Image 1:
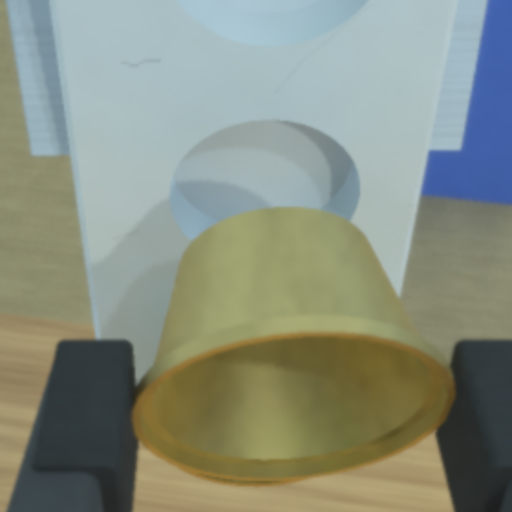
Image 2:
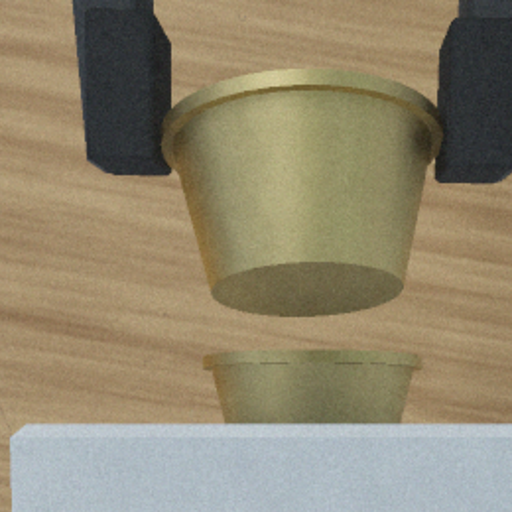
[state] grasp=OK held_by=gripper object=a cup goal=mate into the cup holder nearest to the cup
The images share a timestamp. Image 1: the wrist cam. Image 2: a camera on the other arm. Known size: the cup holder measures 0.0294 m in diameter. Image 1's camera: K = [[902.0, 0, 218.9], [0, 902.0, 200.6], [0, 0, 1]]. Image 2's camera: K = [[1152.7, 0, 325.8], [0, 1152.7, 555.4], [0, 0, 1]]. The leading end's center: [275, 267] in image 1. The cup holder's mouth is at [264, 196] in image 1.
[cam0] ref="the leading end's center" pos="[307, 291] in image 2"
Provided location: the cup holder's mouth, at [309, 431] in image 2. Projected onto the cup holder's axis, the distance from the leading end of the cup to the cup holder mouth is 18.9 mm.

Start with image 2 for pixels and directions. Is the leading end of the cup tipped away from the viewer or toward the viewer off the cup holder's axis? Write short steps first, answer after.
Leading end at [307, 291]
20 mm back along its center line: [302, 148]
If it were straight, that would be at [307, 141]
The difference has a component of 5.8 px away from the viewer
At about 1.87 px/mm, that's 5.8 / 1.87 = 3.1 mm
Its rear end leans asin(3.1 / 20) = 9° that way, so its leading end points toward the viewer
=> Toward

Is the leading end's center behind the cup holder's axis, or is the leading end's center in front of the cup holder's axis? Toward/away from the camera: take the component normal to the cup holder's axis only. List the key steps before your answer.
Image 2: leading end at [307, 291], cup holder at [309, 431]
Image 1: leading end at [275, 267], cup holder at [264, 196]
Let g be the gap along the axis, d the offset away from image 2's camera, and s the offset to the right in image 2
s ≈ -0.2 mm
In image 2 it looks 19.0 mm out along the axis: 1.0 g - 0.01 d = 19.0
In image 1 it looks 9.7 mm out along the axis: 0.66 g + 0.75 d - 0.07 s = 9.7
Solving: g = 19.0 mm, d = -3.8 mm
=> In front

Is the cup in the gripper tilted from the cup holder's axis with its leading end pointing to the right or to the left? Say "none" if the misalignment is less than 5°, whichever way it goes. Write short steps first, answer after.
Leading end at [307, 291]
20 mm back along its center line: [302, 148]
If it were straight, that would be at [307, 141]
The difference has a component of 4.8 px to the left
At about 7.33 px/mm, that's 4.8 / 7.33 = 0.7 mm
Its rear end leans asin(0.7 / 20) = 2° that way, so its leading end points to the right
=> none
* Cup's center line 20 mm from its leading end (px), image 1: [291, 402]
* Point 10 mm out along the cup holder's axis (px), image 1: [269, 242]
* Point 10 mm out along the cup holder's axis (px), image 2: [309, 359]
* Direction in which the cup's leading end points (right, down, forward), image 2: [0.03, 1.00, -0.05]
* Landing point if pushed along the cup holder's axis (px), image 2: [307, 430]
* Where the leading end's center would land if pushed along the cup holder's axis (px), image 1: [266, 178]

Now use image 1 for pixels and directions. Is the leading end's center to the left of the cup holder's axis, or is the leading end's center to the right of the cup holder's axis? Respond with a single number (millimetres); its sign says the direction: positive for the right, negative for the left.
+0.6
